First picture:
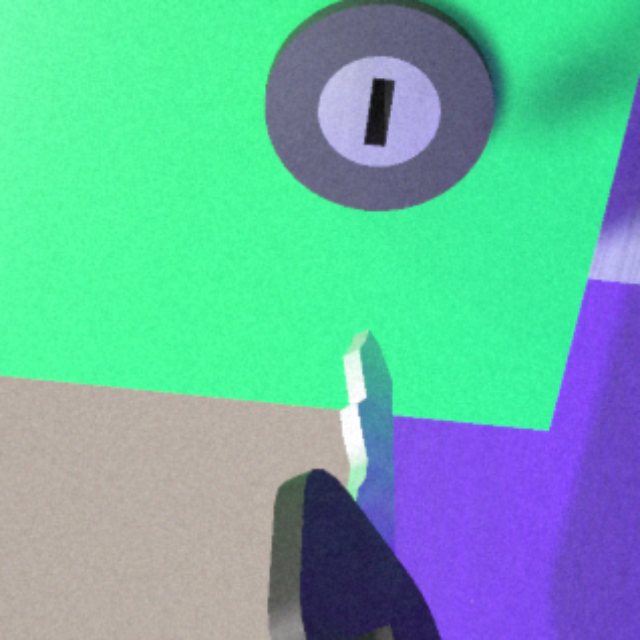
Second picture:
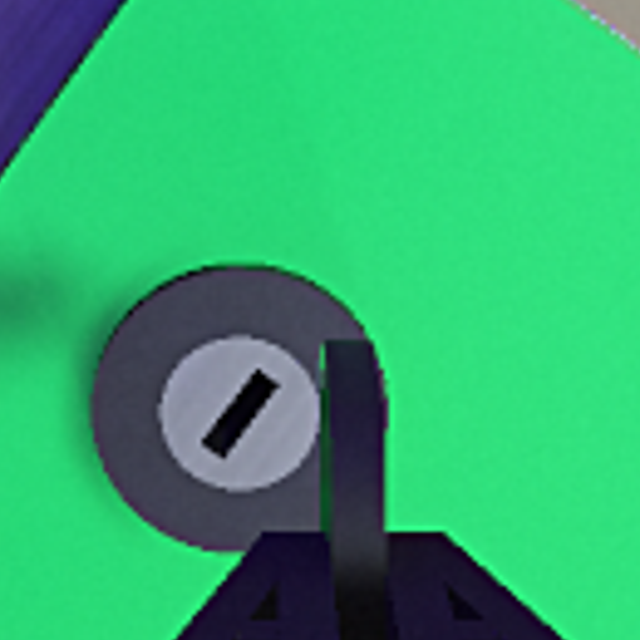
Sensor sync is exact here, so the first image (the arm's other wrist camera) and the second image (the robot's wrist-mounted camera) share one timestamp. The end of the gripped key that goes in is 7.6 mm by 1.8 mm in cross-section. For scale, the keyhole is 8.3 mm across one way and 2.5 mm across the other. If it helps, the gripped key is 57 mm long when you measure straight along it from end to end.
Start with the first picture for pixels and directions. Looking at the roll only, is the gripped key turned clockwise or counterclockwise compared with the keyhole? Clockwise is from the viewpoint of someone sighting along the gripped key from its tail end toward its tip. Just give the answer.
Counterclockwise

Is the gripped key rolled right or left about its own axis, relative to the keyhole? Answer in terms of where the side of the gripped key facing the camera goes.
Left

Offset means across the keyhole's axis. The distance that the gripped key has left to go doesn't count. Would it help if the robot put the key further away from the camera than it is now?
No

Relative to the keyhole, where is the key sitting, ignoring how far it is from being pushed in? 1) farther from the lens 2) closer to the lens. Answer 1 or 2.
1

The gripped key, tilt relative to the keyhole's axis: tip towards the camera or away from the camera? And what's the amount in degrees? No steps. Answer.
0 degrees

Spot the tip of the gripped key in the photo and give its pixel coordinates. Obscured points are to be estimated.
[366, 340]

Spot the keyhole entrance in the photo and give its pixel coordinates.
[379, 112]

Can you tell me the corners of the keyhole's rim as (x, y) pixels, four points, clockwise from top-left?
[373, 77], [395, 80], [385, 146], [363, 144]

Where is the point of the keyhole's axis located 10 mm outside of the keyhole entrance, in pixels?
[379, 157]

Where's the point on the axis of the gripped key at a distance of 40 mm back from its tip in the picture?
[366, 616]

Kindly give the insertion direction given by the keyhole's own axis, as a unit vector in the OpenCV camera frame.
[0.00, -0.63, 0.77]

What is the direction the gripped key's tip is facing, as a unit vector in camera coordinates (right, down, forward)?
[0.00, -0.63, 0.77]

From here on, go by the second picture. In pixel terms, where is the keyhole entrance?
[239, 414]

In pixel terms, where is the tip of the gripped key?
[330, 386]

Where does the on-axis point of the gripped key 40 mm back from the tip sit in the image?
[347, 571]

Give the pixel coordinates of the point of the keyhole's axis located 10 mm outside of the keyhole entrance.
[238, 448]

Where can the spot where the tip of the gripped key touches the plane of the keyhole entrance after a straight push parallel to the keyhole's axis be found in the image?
[322, 302]

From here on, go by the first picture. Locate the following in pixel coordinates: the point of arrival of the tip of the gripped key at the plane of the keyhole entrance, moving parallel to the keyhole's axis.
[366, 205]
